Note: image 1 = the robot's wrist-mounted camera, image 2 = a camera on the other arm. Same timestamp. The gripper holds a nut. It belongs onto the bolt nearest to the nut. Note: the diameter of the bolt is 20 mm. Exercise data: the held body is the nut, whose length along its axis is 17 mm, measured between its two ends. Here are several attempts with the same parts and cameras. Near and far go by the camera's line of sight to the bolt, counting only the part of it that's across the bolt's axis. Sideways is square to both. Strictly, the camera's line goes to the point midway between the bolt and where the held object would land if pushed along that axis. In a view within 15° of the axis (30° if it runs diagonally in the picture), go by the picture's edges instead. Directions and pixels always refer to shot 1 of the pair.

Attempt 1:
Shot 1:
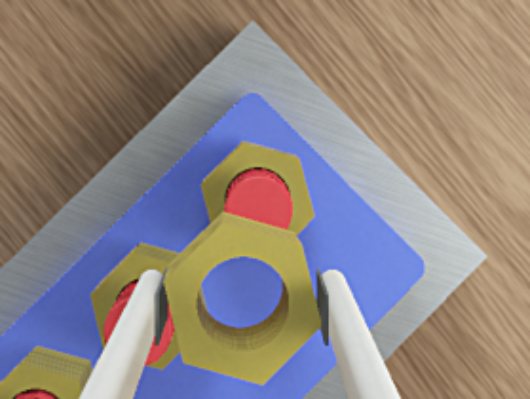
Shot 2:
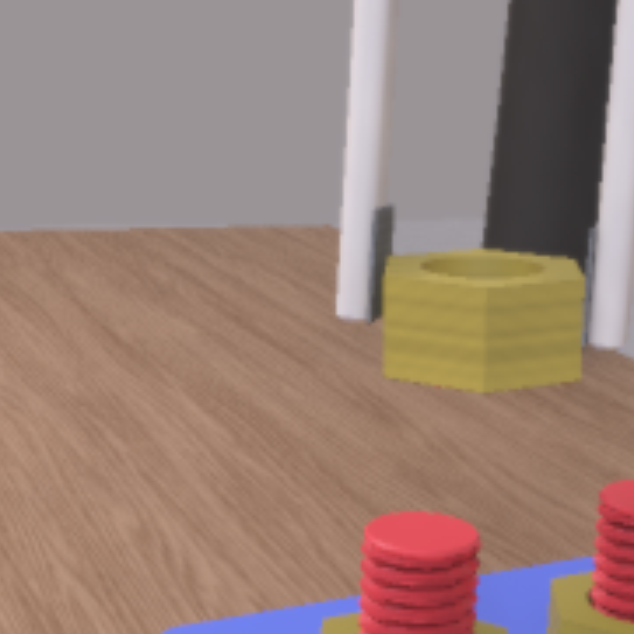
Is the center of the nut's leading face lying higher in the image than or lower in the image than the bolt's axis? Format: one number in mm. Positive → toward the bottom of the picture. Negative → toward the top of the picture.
14.6
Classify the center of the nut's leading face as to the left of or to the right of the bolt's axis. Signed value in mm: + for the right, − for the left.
-4.9
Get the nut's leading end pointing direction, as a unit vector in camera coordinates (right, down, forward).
[-0.04, 0.05, 1.00]
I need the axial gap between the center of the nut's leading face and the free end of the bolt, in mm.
24.9 mm

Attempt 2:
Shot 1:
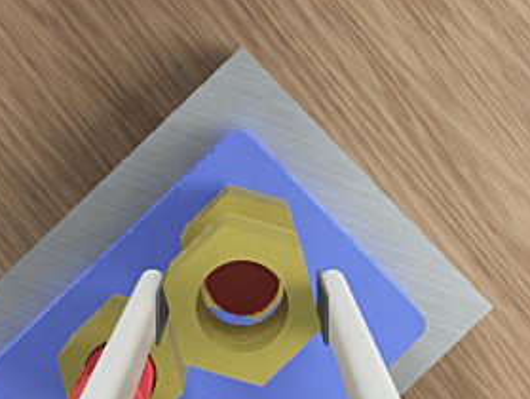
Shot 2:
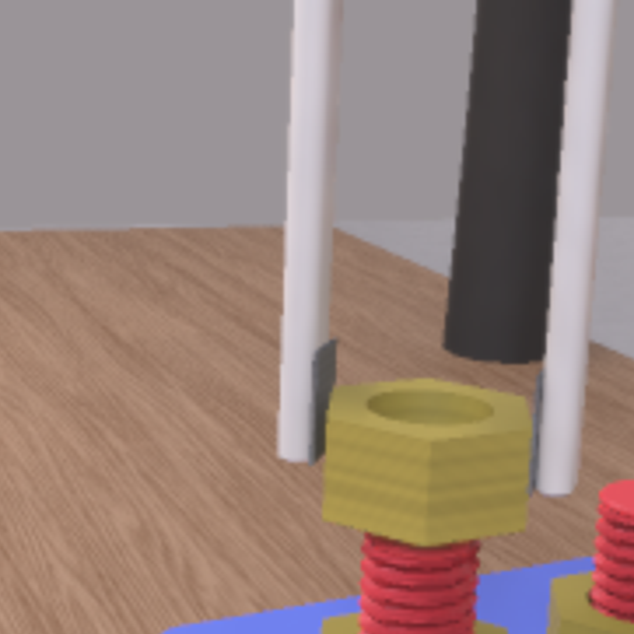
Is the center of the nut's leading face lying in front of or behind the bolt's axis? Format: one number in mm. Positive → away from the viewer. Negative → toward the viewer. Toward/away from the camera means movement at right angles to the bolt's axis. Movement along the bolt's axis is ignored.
0.0
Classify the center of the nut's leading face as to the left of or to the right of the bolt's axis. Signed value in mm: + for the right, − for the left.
0.0
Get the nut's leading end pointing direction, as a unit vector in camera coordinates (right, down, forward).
[0.00, 0.00, 1.00]
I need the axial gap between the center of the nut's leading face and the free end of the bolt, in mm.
4.0 mm

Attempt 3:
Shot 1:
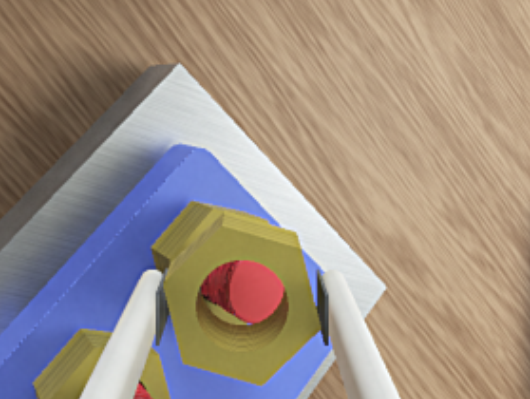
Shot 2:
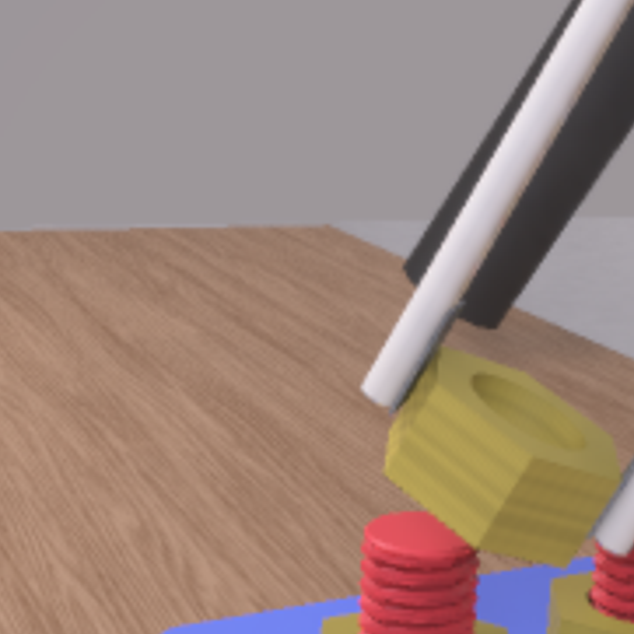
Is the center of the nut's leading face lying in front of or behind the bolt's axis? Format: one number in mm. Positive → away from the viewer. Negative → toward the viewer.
-10.0
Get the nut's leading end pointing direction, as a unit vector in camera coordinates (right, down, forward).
[0.00, 0.00, 1.00]
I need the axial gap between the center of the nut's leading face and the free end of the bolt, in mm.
8.1 mm
